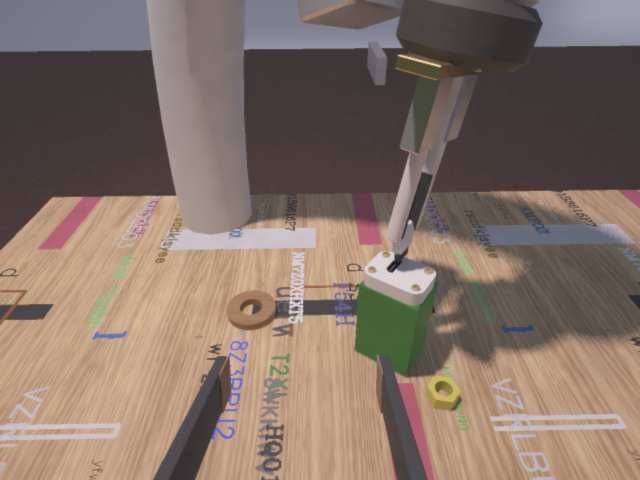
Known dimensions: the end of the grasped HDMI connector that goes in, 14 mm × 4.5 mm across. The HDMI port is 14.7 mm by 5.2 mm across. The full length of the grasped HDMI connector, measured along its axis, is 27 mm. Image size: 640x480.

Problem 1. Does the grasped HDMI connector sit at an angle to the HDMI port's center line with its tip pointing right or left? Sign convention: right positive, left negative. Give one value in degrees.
1
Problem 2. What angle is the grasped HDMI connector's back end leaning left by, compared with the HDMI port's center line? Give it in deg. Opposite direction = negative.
1
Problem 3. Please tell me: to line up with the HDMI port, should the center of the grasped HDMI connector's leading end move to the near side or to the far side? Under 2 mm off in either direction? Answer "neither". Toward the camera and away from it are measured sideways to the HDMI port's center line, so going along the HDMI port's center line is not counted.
near side
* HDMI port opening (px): (393,265)
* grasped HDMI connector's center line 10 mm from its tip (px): (401,245)
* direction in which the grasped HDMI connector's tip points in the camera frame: [0.03, 0.79, 0.61]
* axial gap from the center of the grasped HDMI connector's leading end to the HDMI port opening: 1.8 mm
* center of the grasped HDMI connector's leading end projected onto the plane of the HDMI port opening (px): (399,259)
